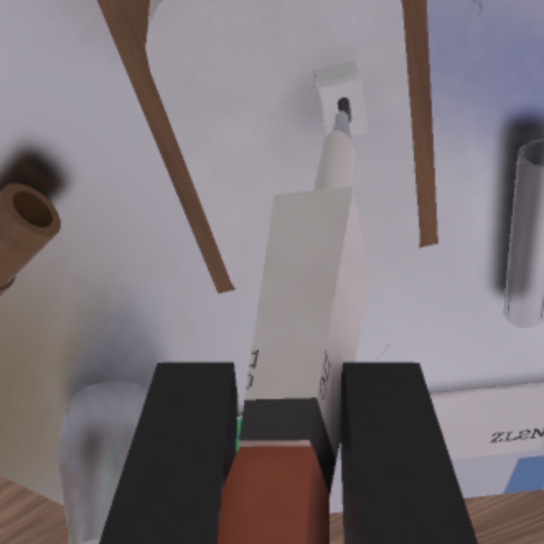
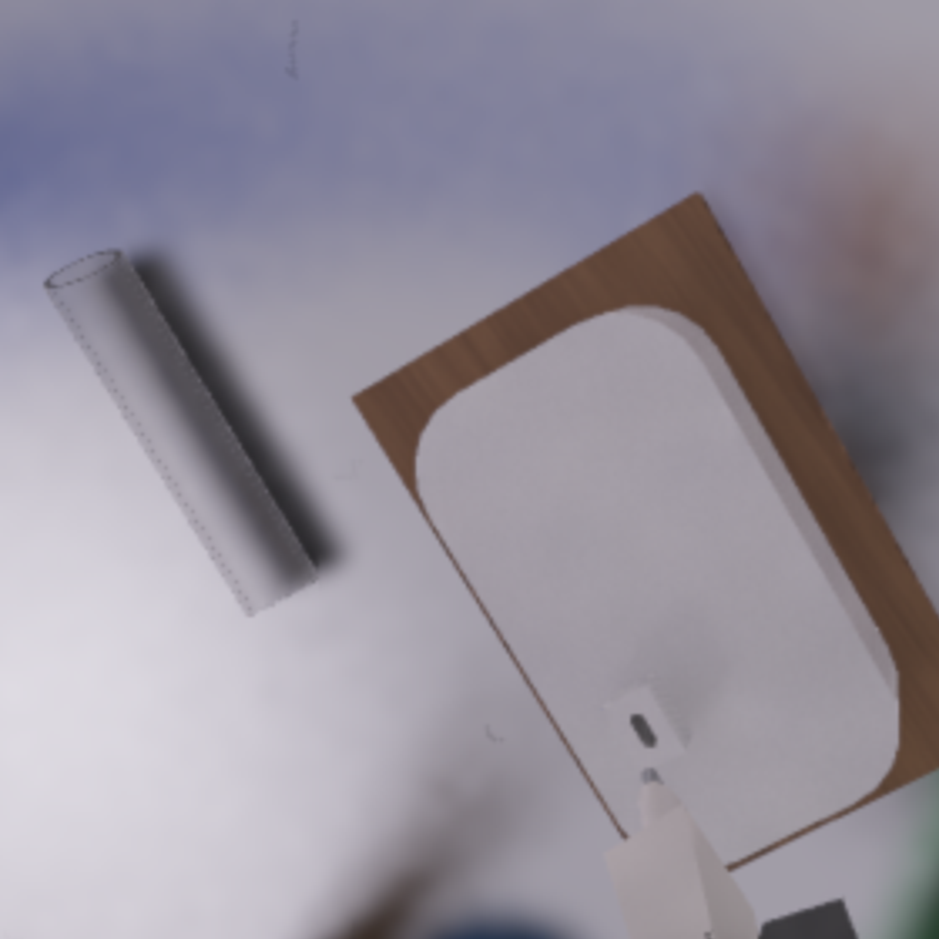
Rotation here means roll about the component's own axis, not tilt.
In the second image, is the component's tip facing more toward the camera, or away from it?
away
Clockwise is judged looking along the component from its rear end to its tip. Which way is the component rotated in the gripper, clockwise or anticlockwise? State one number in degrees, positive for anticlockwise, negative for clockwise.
+12.8
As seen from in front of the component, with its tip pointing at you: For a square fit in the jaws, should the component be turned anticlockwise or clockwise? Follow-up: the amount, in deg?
12.8° anticlockwise
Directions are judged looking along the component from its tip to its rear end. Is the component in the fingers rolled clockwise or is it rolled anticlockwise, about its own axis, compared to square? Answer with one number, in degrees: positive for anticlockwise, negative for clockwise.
-12.8
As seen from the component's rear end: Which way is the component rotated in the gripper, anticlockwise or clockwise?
anticlockwise
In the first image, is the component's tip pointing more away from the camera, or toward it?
away
